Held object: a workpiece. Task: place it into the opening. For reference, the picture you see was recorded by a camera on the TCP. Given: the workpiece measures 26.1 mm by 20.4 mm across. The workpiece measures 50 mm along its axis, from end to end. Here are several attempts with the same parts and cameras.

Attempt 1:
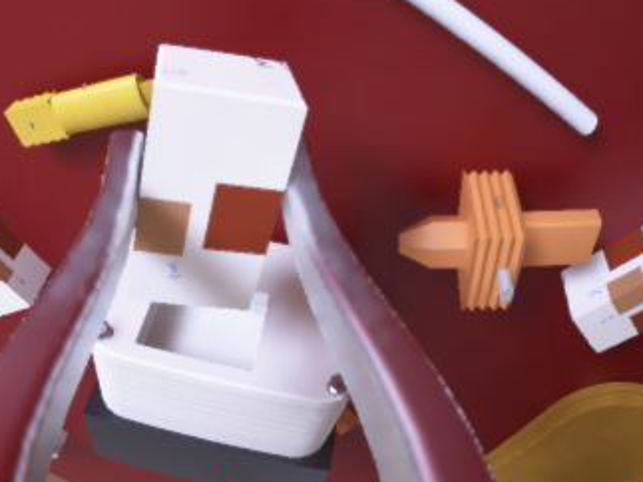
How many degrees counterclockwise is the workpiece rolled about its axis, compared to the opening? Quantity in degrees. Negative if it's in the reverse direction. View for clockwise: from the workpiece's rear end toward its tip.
15
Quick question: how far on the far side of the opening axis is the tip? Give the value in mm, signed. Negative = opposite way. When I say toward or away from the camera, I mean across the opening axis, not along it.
-9.9
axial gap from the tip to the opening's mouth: 31.3 mm

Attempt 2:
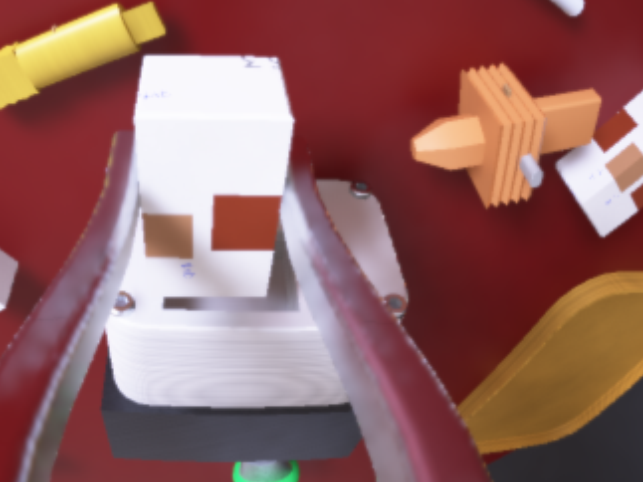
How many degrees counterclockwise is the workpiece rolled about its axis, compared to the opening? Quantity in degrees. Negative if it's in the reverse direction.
1
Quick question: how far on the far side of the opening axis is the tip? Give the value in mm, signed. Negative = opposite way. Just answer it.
-4.9
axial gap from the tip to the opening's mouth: 6.4 mm
